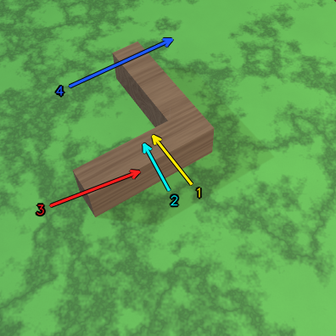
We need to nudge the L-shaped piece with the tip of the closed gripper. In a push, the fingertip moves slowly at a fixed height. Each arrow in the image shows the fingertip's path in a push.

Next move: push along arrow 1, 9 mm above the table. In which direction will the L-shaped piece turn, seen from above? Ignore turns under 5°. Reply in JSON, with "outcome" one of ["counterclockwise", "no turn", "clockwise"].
{"outcome": "no turn"}
